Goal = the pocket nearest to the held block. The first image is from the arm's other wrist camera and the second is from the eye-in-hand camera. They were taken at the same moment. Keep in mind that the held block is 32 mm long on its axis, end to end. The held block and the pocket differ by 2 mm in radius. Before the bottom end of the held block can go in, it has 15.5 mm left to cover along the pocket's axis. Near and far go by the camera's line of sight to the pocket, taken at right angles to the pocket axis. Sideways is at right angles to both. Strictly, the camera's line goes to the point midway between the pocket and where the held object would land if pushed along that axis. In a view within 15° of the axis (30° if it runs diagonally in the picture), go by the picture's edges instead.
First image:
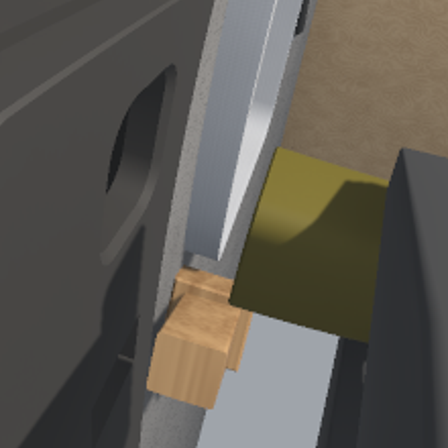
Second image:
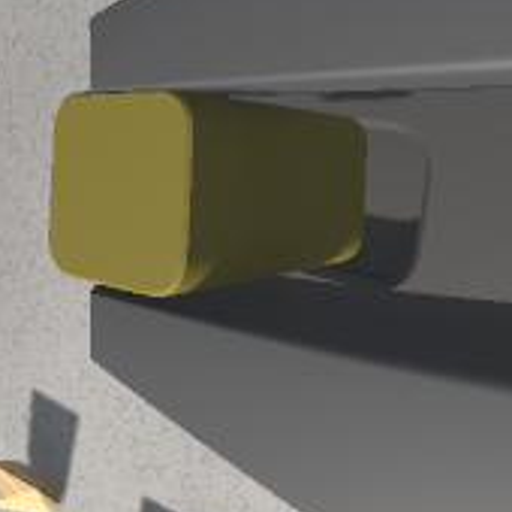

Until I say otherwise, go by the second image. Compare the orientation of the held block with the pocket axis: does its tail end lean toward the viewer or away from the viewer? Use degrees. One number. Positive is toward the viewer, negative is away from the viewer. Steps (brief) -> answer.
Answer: Leading end at (303, 186)
30 mm back along its center line: (130, 188)
If it were straight, that would be at (132, 200)
The difference has a component of 0.7 px away from the viewer
At about 8.27 px/mm, that's 0.7 / 8.27 = 0.1 mm
Its tail end leans asin(0.1 / 30) = 0° that way
Answer: 0
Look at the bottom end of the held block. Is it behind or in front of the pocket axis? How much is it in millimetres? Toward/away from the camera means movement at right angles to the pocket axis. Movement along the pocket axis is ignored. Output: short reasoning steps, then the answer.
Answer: The second image: leading end at (303, 186), pocket at (349, 201)
The first image: leading end at (251, 224), pocket at (139, 162)
Let g be the gap along the axis, d the offset away from the second image's camera, and s the offset downward in the second image
s ≈ -2.6 mm
In the second image it looks 5.3 mm out along the axis: 0.44 g + 0.9 d + 0.03 s = 5.3
In the first image it looks 15.3 mm out along the axis: 0.97 g + 0.16 d - 0.17 s = 15.3
Solving: g = 15.6 mm, d = -1.6 mm
Answer: in front, 1.6 mm
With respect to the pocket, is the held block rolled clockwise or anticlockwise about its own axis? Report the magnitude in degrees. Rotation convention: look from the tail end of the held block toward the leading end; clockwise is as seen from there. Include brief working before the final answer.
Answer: Across its leading end, its midline runs from (299, 256) to (306, 116)
Matched to the pocket, that would run from (294, 255) to (312, 116)
So it's rolled about 6° anticlockwise
Answer: anticlockwise, 6 degrees
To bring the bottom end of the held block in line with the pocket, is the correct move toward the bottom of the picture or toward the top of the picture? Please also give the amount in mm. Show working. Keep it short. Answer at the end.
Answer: Leading end at (303, 186), pocket at (349, 201)
Gap along the axis ≈ 15.5 mm
Pushed straight in, it lands at (358, 181)
Its miss has a component of 19.1 px toward the top of the picture
Scale that way ≈ 7.24 px/mm
Offset = 19.1 / 7.24 = 2.6 mm
Answer: down, 2.6 mm
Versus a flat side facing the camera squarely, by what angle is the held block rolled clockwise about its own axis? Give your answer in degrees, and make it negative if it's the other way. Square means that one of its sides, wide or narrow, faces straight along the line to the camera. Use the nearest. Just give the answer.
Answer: 4
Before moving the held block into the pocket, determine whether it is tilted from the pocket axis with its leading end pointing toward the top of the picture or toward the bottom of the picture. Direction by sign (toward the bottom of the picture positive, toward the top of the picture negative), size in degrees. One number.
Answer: 2
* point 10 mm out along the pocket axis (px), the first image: (214, 188)
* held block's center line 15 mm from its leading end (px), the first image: (367, 258)
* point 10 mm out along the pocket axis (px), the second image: (316, 206)
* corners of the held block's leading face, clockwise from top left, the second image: (249, 116), (369, 115), (362, 263), (243, 249)
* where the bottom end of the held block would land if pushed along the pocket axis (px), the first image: (134, 185)
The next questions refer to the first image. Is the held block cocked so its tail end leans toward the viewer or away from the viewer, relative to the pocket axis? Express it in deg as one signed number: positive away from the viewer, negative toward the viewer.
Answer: 2
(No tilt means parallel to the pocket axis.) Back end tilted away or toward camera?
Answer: away
